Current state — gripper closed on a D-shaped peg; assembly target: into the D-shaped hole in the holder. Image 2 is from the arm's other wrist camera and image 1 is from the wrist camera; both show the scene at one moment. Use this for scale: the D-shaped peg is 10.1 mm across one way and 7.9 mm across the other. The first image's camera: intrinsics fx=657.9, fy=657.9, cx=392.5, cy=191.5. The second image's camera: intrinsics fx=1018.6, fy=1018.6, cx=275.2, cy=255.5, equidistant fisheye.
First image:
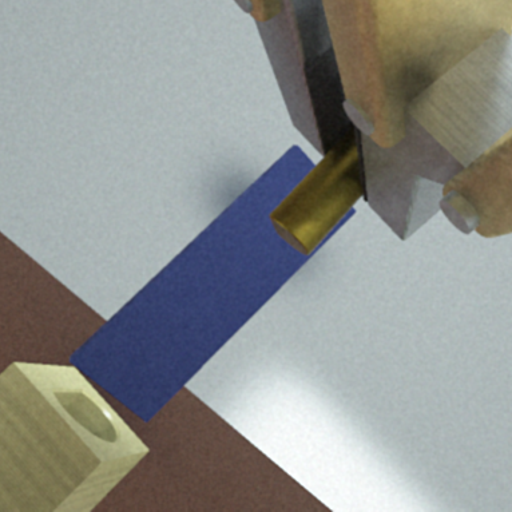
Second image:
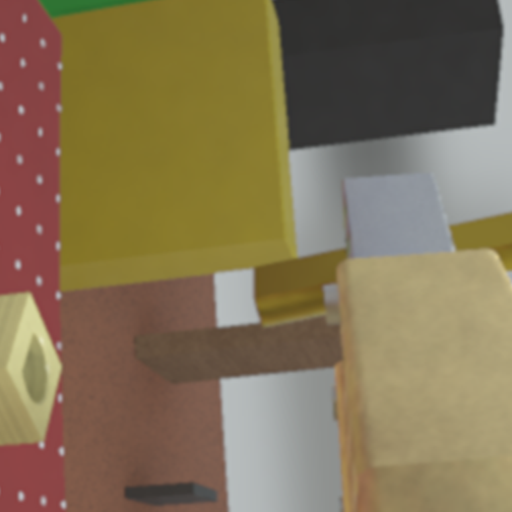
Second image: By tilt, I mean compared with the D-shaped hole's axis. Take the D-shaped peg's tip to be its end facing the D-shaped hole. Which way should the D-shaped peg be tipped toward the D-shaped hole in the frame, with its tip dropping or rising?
rising
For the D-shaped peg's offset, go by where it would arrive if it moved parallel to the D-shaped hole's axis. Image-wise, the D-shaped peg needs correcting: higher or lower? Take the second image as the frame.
Lower
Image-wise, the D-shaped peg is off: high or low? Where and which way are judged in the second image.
High
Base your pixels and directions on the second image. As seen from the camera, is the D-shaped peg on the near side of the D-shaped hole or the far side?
far
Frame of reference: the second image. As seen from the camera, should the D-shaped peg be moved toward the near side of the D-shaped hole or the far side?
near
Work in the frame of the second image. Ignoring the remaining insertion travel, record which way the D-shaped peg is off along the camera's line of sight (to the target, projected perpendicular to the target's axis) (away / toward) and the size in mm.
Away, 7.2 mm
